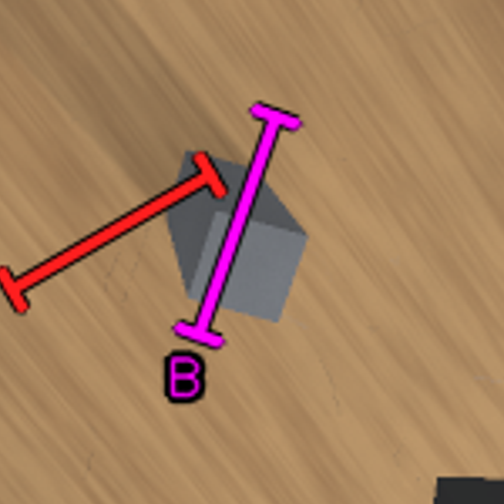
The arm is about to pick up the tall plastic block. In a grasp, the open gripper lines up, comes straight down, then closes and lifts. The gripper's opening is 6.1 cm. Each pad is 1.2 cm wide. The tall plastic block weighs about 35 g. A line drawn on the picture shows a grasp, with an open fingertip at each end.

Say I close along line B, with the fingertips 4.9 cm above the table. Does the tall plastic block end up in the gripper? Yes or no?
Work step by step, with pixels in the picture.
Open fingertips: (198, 334) and (275, 117)
Way in: clear.
The fingers overlap it by 3.2 cm from their tips.
Width at the pads: 2.1 cm
Once gripped, the pads press on it head-on.
Weight: about 35 g
Center of mass: (226, 225), 0.1 cm horizontally from the middle of where it's gripped
The pads can hold that.
Answer: Yes
